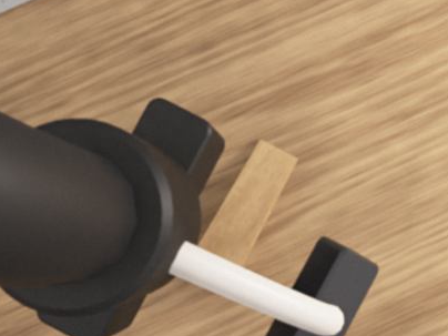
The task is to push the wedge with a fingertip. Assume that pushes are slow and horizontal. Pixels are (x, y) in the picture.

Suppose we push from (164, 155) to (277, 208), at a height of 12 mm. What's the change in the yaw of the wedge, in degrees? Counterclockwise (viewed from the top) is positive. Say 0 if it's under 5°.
-45
